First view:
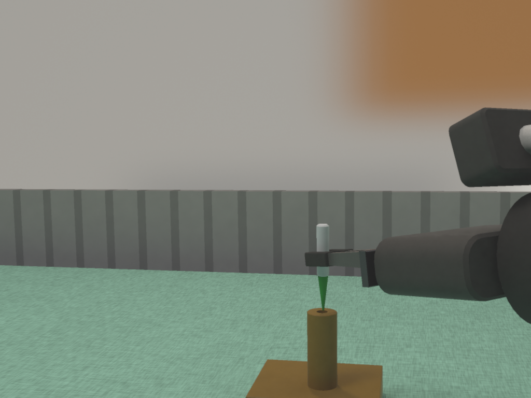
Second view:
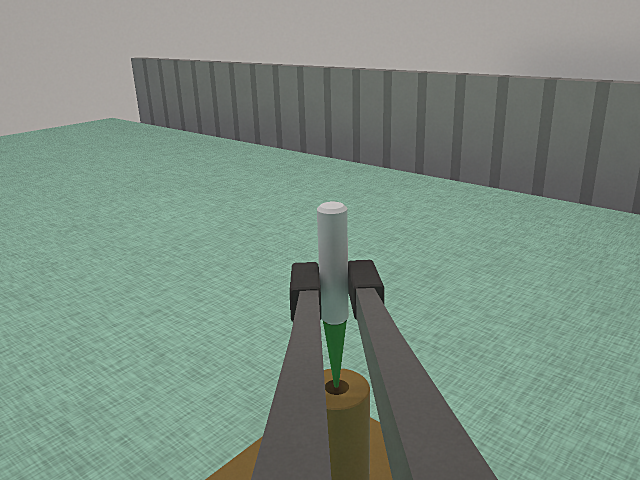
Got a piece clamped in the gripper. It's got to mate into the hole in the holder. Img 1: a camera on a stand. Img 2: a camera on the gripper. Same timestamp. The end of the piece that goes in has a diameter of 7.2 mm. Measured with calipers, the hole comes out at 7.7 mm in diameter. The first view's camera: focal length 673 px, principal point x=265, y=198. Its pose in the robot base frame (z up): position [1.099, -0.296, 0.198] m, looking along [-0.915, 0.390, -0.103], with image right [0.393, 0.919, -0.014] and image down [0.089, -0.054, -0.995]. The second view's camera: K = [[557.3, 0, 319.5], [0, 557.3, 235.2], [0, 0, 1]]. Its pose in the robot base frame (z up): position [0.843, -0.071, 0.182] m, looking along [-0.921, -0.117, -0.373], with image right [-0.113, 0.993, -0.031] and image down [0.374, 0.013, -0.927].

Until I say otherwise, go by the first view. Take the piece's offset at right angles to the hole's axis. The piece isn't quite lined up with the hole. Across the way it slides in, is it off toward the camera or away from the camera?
toward

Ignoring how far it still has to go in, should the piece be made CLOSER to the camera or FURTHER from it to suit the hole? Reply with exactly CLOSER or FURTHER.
FURTHER
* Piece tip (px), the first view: x=323, y=309
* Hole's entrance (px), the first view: x=322, y=311
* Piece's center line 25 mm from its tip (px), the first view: x=323, y=274
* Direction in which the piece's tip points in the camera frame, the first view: [0.01, 0.99, 0.10]
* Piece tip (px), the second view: x=336, y=386
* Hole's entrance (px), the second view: x=336, y=387
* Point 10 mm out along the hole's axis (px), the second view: x=336, y=360
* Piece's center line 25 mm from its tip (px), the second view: x=334, y=315
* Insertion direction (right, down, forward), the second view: [0.03, 0.93, 0.37]
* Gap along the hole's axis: 1.6 mm
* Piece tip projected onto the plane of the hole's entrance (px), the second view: x=336, y=390
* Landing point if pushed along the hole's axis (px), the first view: x=323, y=312
